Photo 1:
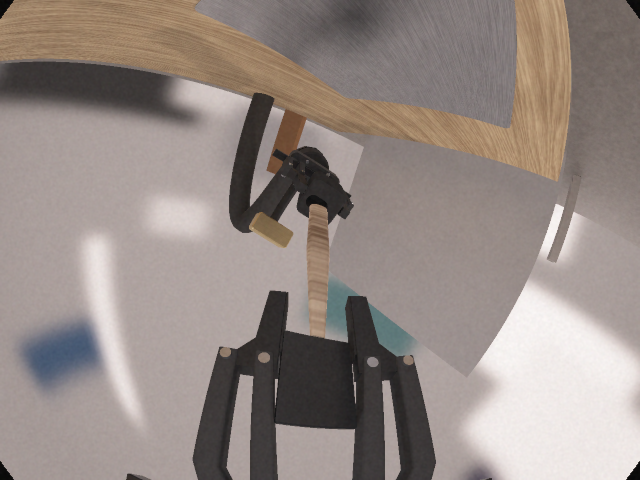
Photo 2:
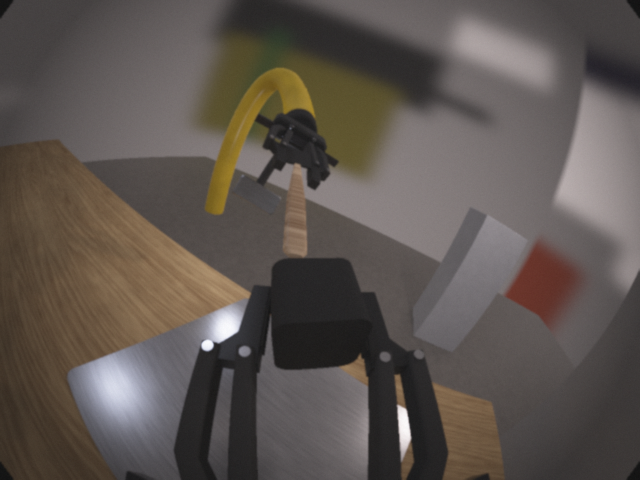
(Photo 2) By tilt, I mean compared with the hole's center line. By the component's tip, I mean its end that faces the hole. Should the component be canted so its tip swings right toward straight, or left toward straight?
Right
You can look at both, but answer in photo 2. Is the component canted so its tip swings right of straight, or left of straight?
Left
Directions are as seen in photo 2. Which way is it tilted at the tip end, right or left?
left
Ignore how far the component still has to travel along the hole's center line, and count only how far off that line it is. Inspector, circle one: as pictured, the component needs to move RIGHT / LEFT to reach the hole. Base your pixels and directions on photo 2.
Right
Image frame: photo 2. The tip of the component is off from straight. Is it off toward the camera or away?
away
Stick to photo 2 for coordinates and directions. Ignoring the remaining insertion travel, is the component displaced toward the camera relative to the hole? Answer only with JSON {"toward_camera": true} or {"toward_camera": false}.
{"toward_camera": false}
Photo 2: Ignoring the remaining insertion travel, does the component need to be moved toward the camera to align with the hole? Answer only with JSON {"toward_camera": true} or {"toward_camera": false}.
{"toward_camera": true}
